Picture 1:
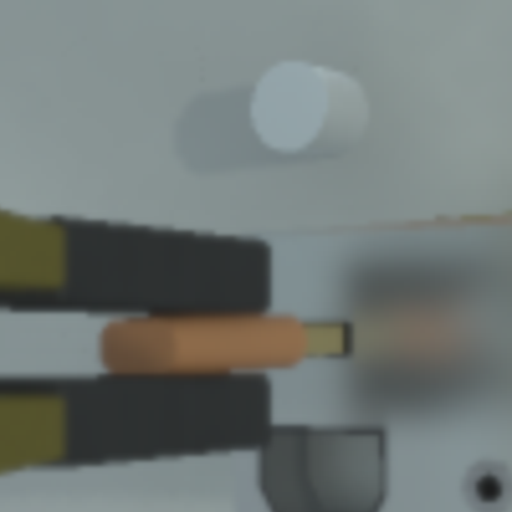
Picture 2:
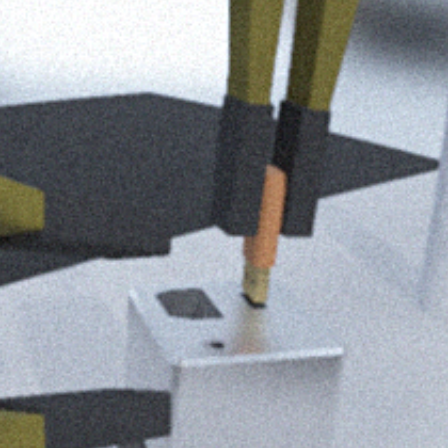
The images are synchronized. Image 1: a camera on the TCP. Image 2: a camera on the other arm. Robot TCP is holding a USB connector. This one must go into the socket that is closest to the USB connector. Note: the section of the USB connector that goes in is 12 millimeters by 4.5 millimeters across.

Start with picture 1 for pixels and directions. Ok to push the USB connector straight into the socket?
Yes. It's lined up and straight, so push it straight in.
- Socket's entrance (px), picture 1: [317, 339]
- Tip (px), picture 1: [310, 339]
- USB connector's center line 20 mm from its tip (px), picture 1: [234, 342]
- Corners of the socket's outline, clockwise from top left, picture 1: [284, 324], [350, 322], [351, 354], [285, 355]
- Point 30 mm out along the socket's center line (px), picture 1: [200, 345]
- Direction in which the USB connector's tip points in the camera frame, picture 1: [0.52, -0.03, 0.85]
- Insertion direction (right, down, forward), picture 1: [0.52, -0.03, 0.85]
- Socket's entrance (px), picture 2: [253, 300]
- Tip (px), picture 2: [253, 295]
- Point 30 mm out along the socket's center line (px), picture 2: [263, 211]
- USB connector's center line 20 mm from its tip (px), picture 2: [260, 236]
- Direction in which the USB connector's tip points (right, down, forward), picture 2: [-0.09, 0.90, 0.42]
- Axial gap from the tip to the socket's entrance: 1.8 mm
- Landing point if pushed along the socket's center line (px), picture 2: [253, 300]
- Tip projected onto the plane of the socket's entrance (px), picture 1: [316, 339]
